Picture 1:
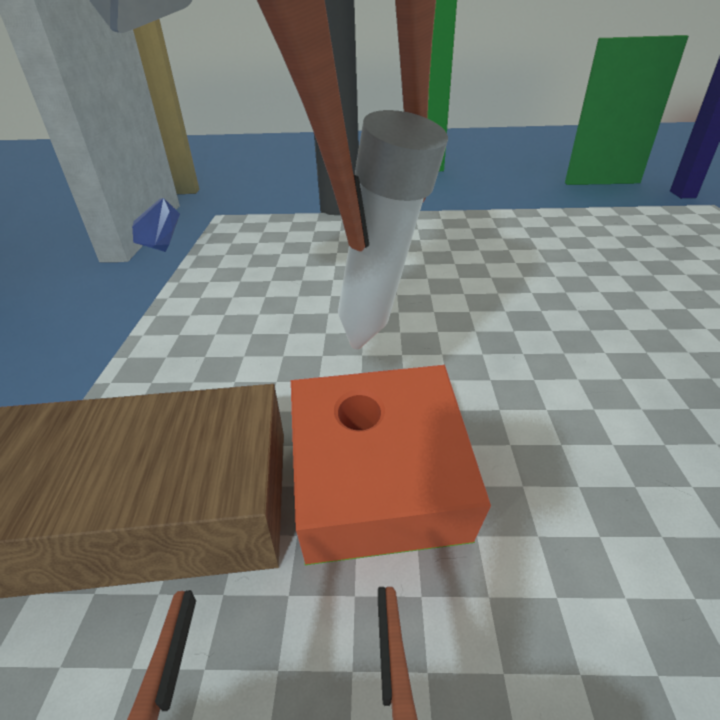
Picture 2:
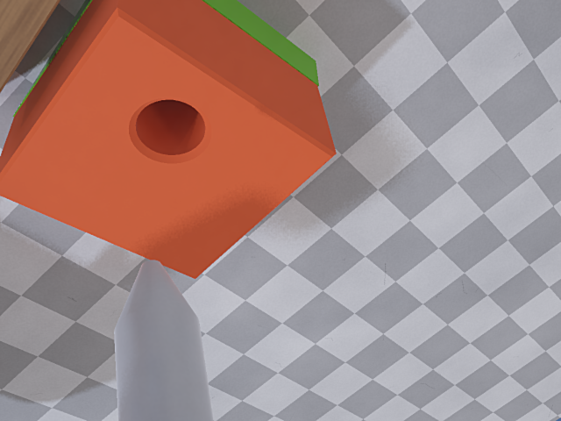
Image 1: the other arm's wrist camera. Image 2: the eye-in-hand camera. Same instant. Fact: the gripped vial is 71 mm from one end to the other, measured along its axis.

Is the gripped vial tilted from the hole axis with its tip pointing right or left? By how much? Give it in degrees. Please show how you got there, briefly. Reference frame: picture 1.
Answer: Tip at [356, 344]
50 mm back along its center line: [386, 213]
If it were straight, that would be at [354, 210]
The difference has a component of 32.5 px right
At about 3.92 px/mm, that's 32.5 / 3.92 = 8.3 mm
Its tail end leans asin(8.3 / 50) = 10° that way, so its tip points left
Answer: Left, 10 degrees

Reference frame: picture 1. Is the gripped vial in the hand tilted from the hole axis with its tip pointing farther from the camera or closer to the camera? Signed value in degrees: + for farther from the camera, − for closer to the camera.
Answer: 1

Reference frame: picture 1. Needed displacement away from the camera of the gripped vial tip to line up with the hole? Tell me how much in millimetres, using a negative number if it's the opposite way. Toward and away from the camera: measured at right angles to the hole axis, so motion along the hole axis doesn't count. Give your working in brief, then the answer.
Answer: Picture 1: tip at [356, 344], hole at [359, 409]
Picture 2: tip at [151, 265], hole at [170, 132]
Let g be the gap along the axis, d the offset away from picture 1's camera, and s the offset to the right in picture 1
s ≈ -0.8 mm
In picture 1 it looks 21.7 mm out along the axis: 0.58 g + 0.81 d = 21.7
In picture 2 it looks 27.6 mm out along the axis: 0.6 g - 0.62 d + 0.5 s = 27.6
Solving: g = 42.7 mm, d = -3.8 mm
Answer: 3.8

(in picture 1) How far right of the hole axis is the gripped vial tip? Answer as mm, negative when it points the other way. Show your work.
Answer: Tip at [356, 344], hole at [359, 409]
Gap along the axis ≈ 42.5 mm
Pushed straight in, it lands at [357, 417]
Its miss has a component of 1.9 px left
Scale that way ≈ 2.47 px/mm
Offset = 1.9 / 2.47 = 0.8 mm
Answer: -0.8

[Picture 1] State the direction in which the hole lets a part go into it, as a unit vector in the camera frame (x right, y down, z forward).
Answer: [0.01, 0.66, 0.75]

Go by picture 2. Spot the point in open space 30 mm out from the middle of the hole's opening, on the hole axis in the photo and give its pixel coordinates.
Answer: [167, 215]

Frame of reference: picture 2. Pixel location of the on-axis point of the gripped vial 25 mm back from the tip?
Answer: [162, 380]

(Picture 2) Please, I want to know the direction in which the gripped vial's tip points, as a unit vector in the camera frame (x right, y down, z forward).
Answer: [-0.21, -0.78, 0.59]

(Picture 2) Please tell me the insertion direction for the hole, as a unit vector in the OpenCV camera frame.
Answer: [-0.11, -0.70, 0.70]

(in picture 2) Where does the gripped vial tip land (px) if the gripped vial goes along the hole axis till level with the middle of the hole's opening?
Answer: [158, 139]

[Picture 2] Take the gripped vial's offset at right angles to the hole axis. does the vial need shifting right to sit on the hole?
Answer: yes

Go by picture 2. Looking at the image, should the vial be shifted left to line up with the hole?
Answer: No
